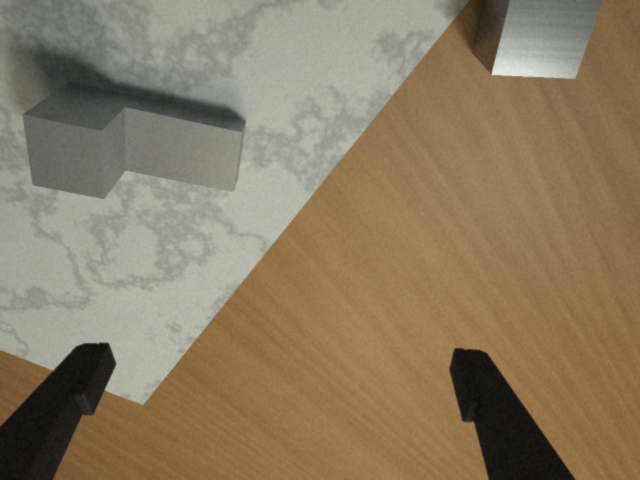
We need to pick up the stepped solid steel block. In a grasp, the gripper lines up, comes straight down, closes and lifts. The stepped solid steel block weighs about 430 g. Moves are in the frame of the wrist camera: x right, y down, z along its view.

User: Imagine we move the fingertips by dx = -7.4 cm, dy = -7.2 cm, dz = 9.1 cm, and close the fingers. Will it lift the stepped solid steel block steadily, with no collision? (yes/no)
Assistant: yes

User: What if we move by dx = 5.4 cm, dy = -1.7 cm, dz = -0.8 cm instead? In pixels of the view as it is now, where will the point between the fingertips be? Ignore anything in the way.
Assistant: [516, 289]

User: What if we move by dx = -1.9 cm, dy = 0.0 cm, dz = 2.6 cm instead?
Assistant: [223, 334]

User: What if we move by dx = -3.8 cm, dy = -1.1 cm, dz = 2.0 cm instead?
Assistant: [152, 298]
